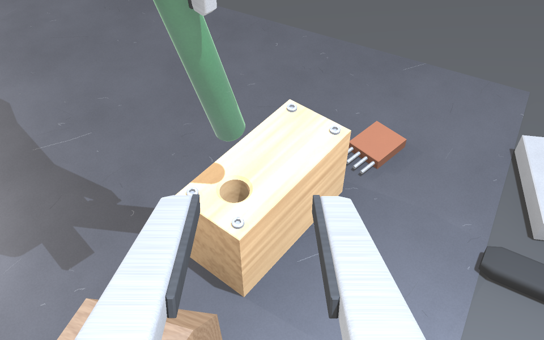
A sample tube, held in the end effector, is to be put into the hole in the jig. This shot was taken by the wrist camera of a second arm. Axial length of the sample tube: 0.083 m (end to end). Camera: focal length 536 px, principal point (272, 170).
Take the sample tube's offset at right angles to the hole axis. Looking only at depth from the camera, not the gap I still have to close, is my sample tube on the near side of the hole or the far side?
It's on the far side.
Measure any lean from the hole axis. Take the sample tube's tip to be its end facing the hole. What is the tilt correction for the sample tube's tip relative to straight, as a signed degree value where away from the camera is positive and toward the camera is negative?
-4°
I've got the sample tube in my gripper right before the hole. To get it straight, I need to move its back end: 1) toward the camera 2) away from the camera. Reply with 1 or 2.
2
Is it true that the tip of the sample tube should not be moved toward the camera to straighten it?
No
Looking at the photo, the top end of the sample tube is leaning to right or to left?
left
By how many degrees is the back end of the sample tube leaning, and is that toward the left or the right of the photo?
13°, toward the left.
